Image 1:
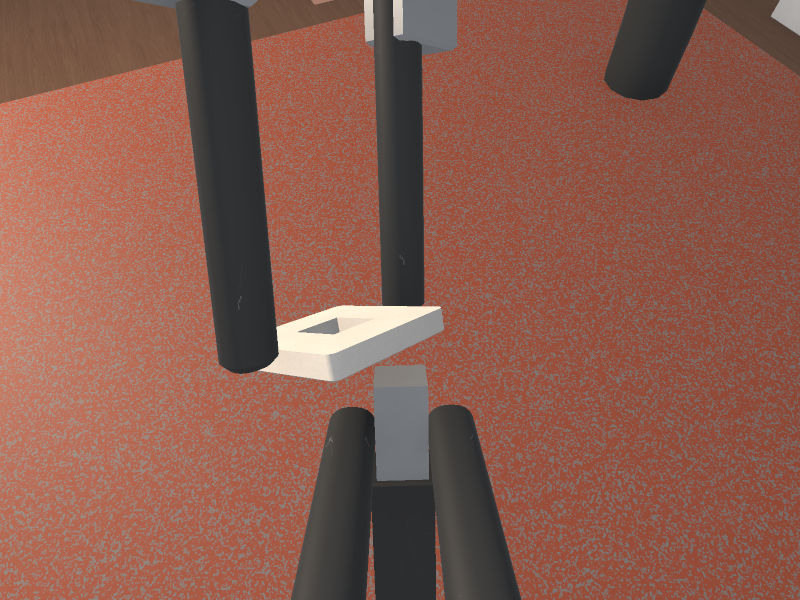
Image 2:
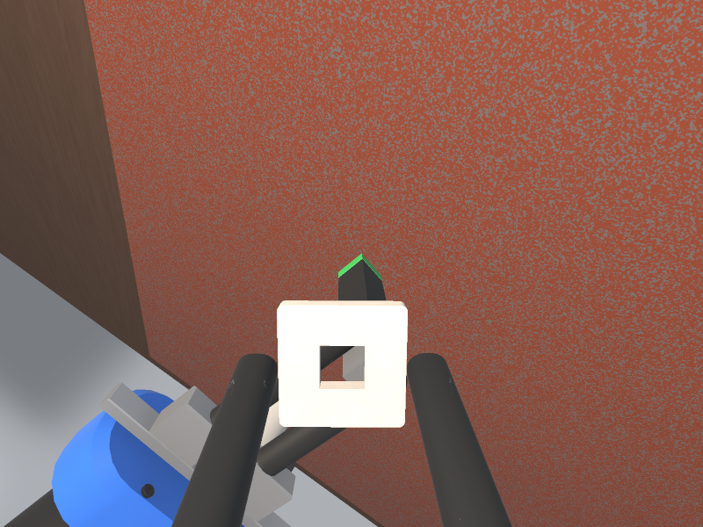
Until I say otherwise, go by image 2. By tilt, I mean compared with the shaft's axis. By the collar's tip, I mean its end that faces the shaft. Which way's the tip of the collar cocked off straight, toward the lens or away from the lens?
Away
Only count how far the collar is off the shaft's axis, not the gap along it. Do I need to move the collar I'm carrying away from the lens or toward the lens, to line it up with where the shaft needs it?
I need to move it away from the lens.
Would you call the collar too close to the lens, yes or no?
Yes
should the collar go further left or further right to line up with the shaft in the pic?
further right
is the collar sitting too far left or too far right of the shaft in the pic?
too far left
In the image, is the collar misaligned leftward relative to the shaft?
Yes
